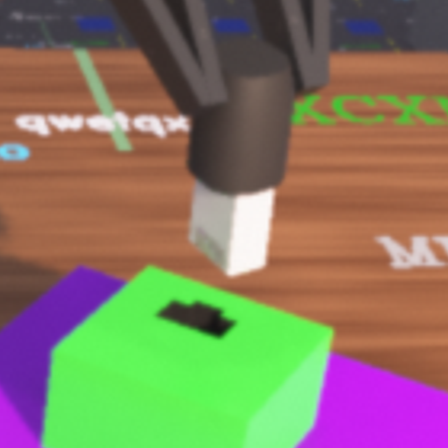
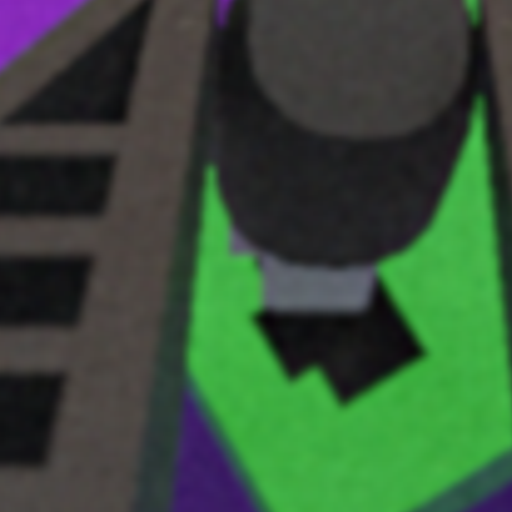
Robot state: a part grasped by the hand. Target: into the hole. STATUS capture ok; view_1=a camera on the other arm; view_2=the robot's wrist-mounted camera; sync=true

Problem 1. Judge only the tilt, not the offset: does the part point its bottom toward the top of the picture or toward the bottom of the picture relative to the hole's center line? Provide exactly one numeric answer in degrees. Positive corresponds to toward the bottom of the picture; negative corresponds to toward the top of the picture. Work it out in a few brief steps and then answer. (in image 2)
Bottom at (312, 221)
30 mm back along its center line: (351, 57)
If it were straight, that would be at (303, 74)
The difference has a component of 17.8 px toward the top of the picture
At about 17.87 px/mm, that's 17.8 / 17.87 = 1.0 mm
Its top leans asin(1.0 / 30) = 2° that way, so its bottom points toward the bottom of the picture
Answer: +2
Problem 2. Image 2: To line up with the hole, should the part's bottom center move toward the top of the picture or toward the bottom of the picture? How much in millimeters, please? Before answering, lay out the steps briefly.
Bottom at (312, 221), hole at (340, 307)
Gap along the axis ≈ 13.3 mm
Pushed straight in, it lands at (315, 271)
Its miss has a component of 36.1 px toward the top of the picture
Scale that way ≈ 14.07 px/mm
Offset = 36.1 / 14.07 = 2.6 mm
Answer: 2.6 mm down
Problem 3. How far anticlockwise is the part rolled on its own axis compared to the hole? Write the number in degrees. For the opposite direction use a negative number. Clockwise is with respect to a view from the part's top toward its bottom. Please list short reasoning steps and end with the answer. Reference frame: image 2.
Across its bottom, its midline runs from (245, 220) to (379, 223)
Matched to the hole, that would run from (254, 254) to (369, 189)
So it's rolled about 31° clockwise
Answer: -31
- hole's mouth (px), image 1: (196, 319)
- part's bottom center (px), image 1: (225, 253)
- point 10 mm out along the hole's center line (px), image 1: (204, 266)
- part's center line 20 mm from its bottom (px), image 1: (238, 144)
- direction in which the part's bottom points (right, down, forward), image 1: [-0.01, 0.78, 0.63]
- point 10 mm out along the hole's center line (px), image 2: (339, 272)
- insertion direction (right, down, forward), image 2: [0.00, 0.37, 0.93]
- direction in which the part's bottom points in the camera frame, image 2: [-0.08, 0.40, 0.91]
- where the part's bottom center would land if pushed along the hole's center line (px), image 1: (213, 324)
